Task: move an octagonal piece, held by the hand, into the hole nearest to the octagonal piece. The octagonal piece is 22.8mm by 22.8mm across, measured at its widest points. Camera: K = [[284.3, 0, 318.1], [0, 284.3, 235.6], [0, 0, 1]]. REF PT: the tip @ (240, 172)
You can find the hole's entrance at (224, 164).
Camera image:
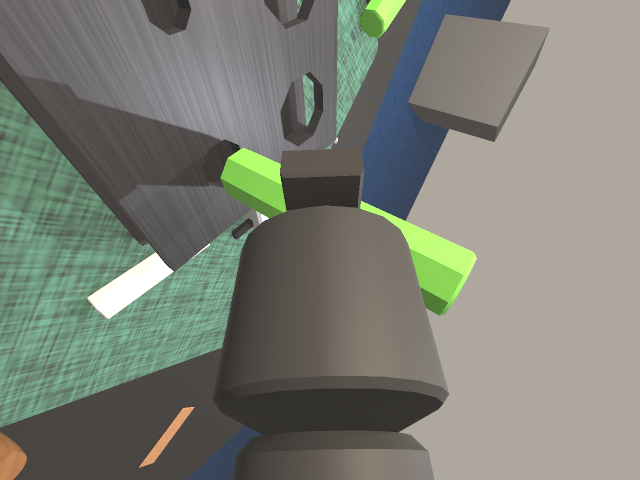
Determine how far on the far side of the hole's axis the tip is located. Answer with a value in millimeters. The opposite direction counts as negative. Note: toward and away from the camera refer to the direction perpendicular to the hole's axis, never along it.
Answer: 0
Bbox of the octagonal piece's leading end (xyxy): [222, 150, 256, 192]
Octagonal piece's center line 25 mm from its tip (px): (278, 192)
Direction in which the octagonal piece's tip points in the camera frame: [-0.80, -0.44, 0.41]
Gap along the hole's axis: 12 mm
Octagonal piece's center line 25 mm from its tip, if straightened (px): (278, 192)
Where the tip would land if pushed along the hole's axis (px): (224, 164)
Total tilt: 0°
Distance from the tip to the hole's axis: 0 mm
